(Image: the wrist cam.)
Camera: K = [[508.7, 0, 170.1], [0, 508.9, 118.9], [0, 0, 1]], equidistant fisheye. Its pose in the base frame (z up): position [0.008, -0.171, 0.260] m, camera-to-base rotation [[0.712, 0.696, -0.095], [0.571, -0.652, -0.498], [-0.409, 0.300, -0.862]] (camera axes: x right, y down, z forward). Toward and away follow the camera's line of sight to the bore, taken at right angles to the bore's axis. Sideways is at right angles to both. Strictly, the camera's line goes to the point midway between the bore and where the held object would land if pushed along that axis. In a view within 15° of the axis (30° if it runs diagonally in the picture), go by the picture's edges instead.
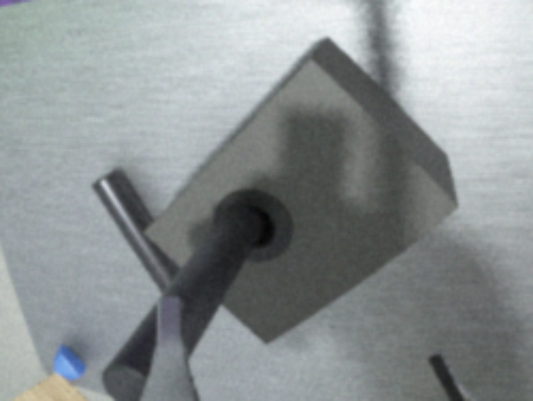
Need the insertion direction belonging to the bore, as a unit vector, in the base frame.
[0.00, 0.00, -1.00]
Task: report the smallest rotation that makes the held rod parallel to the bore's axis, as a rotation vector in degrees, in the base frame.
[0, 0, 0]
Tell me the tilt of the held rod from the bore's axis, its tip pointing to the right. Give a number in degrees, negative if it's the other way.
0.0
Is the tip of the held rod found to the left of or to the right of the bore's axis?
left
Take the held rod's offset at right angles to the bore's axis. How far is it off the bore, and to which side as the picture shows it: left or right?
5 mm to the left
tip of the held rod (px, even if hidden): [241, 222]
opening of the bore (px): [251, 228]
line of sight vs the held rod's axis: 33.7 deg
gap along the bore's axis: 0 mm
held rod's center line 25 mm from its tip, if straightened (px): [222, 253]
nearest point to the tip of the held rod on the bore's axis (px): [251, 228]
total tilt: 0.0 deg
